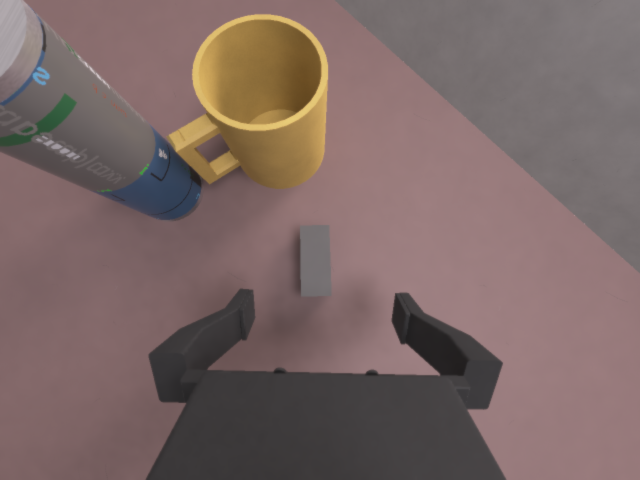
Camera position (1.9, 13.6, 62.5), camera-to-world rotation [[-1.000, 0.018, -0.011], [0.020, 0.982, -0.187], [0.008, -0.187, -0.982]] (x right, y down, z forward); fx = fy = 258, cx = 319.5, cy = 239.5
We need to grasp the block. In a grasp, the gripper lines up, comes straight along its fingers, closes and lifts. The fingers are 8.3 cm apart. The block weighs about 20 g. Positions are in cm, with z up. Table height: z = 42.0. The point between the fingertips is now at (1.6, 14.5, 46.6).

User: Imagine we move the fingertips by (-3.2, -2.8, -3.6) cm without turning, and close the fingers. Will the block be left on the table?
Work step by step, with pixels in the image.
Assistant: Open fingertips: (309, 262) and (418, 264)
Their height above the table: 1.0 cm
Way in: a finger hits the block at (300, 284).
Answer: Yes.
